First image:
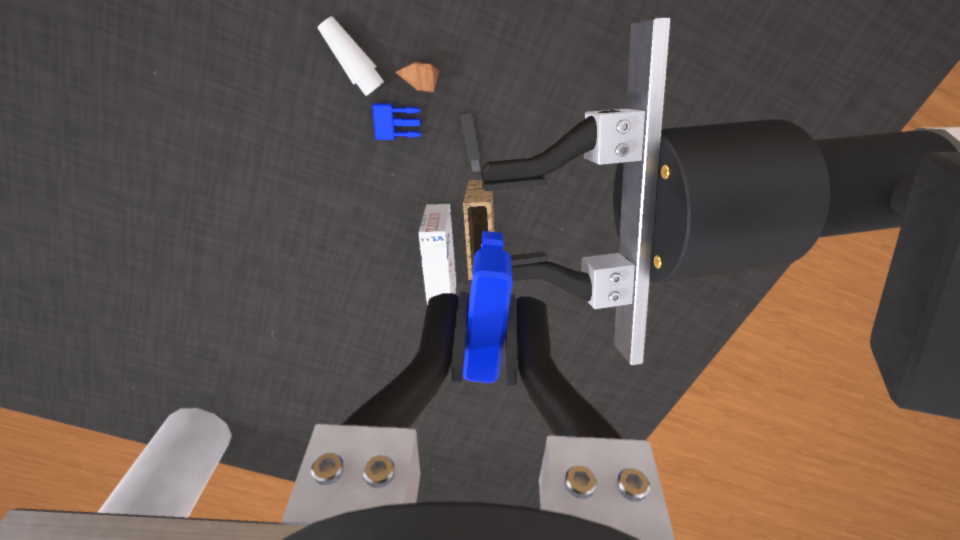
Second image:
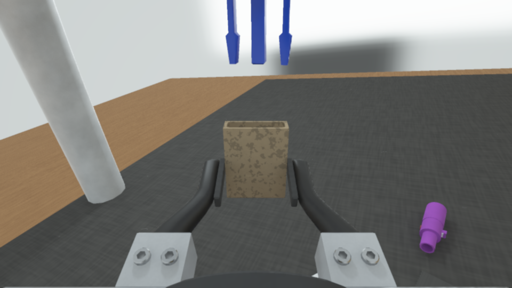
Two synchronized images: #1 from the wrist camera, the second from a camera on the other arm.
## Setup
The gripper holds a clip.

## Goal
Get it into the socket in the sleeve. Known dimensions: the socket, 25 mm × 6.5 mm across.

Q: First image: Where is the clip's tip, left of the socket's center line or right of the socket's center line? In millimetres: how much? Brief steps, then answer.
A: Tip at x=488, y=267, socket at x=479, y=242
Gap along the axis ≈ 26.0 mm
Pushed straight in, it lands at x=490, y=238
Its miss has a component of 10.5 px right
Scale that way ≈ 2.95 px/mm
Offset = 10.5 / 2.95 = 3.6 mm
Final answer: Right, 3.6 mm
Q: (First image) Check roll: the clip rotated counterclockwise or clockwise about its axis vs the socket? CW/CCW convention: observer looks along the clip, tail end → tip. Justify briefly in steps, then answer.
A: Across its tip, its midline runs from x=479, y=266 to x=498, y=268
Matched to the socket, that would run from x=479, y=267 to x=498, y=266
So it's rolled about 9° clockwise
Final answer: Clockwise
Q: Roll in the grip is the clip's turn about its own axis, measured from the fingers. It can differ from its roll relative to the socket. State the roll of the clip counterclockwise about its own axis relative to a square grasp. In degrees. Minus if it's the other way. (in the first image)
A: -4
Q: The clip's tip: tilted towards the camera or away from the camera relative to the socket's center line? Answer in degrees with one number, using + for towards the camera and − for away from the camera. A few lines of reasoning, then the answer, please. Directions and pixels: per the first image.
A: If it were straight, the clip would be seen about 22° from end-on
It's seen about 23° from end-on
Its tail end leans 23 - 22 = 1° away from the camera, so its tip points towards the camera
Final answer: 1
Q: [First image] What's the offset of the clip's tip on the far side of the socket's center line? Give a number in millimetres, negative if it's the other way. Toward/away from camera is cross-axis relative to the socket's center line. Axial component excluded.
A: -1.6
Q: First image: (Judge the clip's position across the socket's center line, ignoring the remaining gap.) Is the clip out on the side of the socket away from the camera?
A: No
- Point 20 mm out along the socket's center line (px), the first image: x=476, y=263
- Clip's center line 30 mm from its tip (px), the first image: x=486, y=316
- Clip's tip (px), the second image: x=259, y=63
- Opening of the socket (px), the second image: x=255, y=124
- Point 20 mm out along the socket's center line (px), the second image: x=255, y=77
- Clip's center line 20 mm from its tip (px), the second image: x=258, y=3
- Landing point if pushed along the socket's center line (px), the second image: x=258, y=127
